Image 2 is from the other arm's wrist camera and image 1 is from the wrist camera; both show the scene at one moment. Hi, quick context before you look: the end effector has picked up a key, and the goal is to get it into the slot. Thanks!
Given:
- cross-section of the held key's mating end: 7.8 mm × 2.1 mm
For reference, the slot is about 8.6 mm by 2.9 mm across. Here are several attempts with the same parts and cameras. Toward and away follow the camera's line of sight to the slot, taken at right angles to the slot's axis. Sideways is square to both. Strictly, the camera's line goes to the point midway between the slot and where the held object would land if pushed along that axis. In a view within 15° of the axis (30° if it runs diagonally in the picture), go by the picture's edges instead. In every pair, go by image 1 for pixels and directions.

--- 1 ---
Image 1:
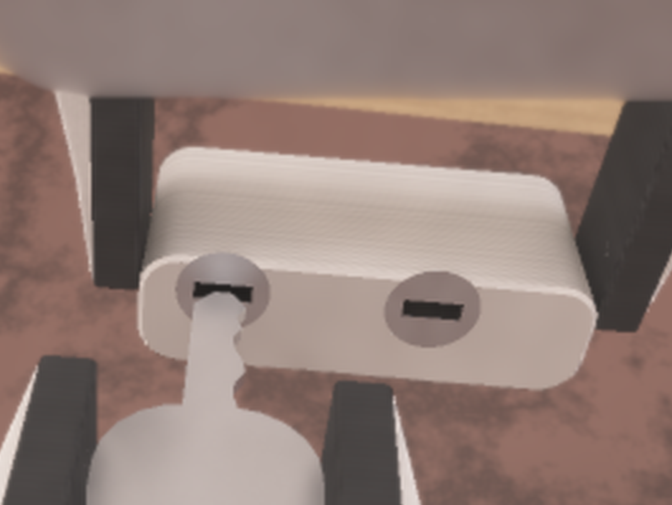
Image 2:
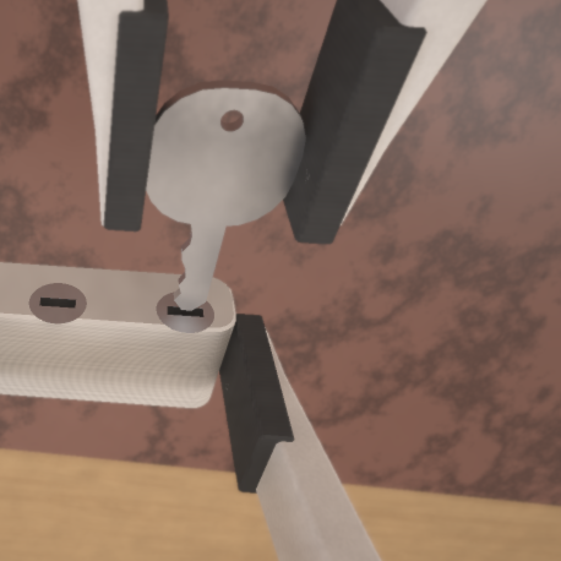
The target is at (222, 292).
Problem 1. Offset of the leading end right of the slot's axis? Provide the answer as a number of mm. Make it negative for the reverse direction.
0.0

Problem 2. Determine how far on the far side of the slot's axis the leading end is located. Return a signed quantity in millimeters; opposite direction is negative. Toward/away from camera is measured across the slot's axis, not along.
0.0

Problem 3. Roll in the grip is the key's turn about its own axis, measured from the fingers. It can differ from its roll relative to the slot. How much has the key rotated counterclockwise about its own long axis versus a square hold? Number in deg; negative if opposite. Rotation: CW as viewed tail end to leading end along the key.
0

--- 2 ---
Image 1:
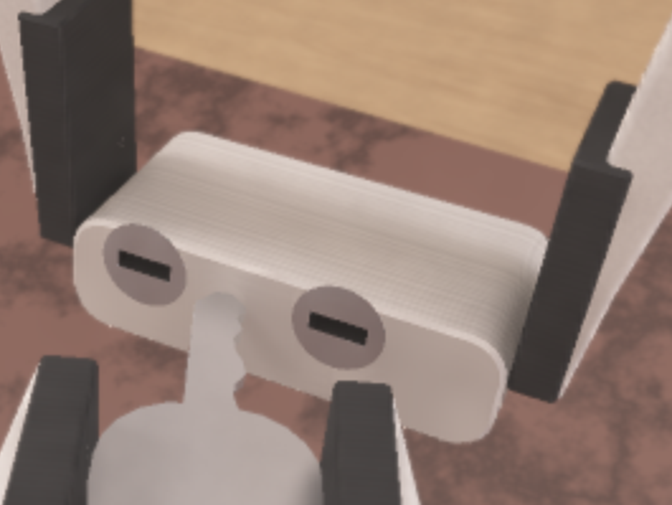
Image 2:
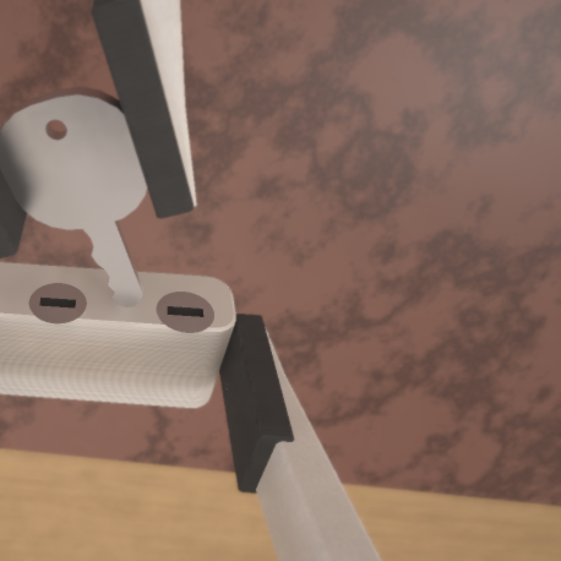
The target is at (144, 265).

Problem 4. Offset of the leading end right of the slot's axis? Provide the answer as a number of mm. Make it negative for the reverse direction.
11.7

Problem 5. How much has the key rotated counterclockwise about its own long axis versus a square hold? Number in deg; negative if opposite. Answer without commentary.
-4

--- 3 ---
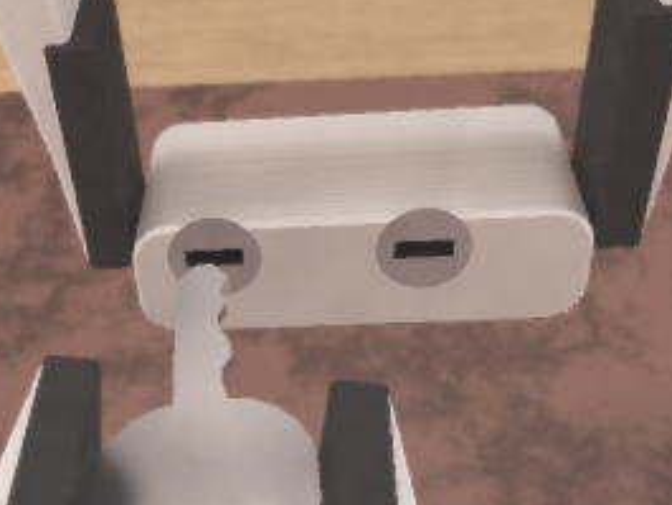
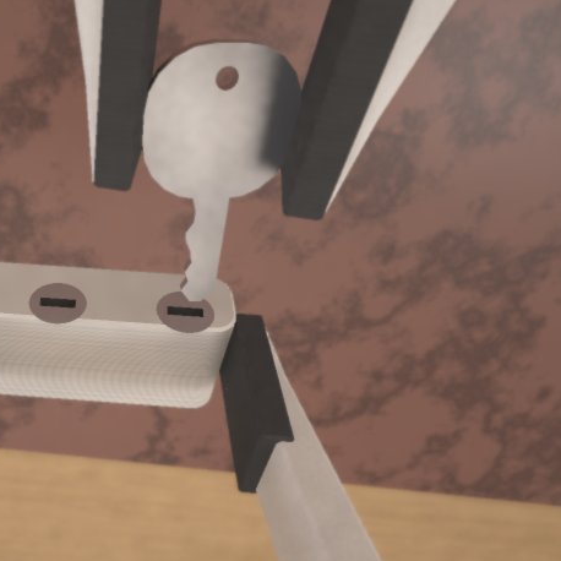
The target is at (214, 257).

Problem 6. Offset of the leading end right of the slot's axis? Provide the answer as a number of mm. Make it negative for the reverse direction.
-1.2

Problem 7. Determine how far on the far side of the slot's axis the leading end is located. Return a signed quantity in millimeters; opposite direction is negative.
-2.7

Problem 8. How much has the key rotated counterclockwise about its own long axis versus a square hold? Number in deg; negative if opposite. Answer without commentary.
13

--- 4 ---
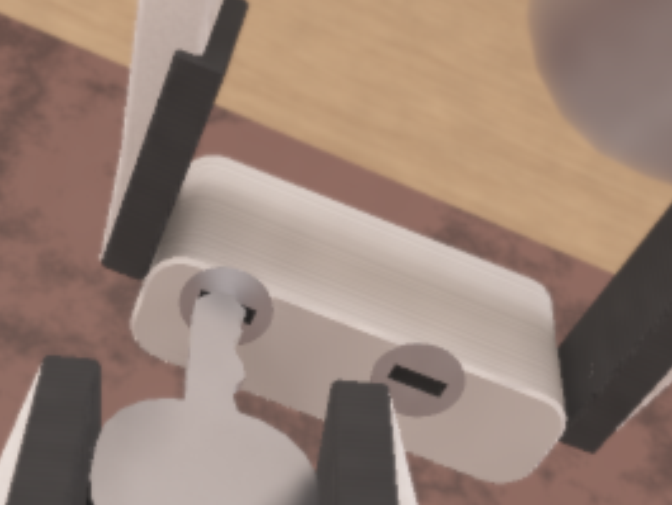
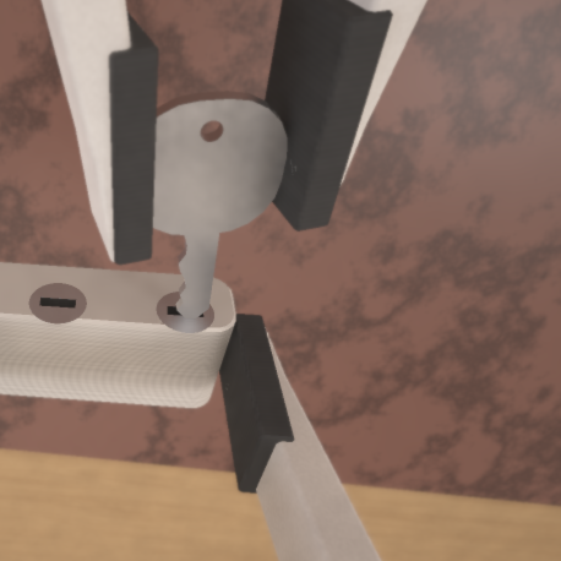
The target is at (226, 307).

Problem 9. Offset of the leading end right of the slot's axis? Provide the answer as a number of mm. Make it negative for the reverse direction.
-0.8

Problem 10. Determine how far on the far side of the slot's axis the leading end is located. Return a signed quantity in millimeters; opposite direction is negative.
-1.5

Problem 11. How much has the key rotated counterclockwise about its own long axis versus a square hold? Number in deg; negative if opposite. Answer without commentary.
-11
